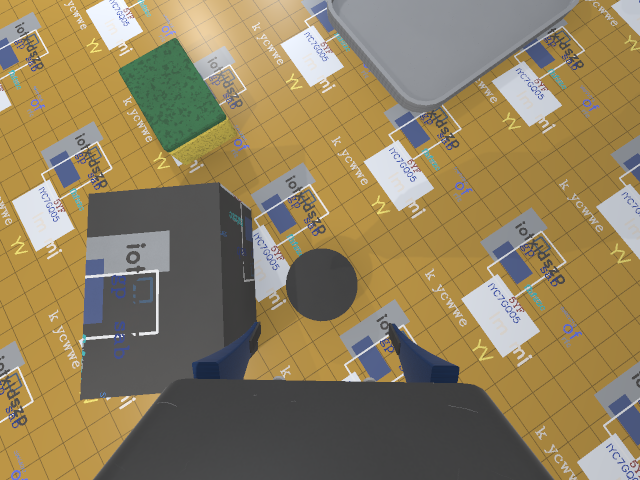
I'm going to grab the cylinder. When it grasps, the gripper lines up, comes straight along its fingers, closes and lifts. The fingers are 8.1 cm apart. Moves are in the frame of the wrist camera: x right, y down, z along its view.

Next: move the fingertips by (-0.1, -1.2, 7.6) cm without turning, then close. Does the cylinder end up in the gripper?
Yes

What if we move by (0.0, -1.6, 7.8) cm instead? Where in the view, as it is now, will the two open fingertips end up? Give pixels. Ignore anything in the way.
(280, 281) and (365, 281)

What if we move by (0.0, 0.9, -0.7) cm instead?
(258, 346) and (392, 348)

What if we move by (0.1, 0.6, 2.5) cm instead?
(270, 323) and (380, 324)
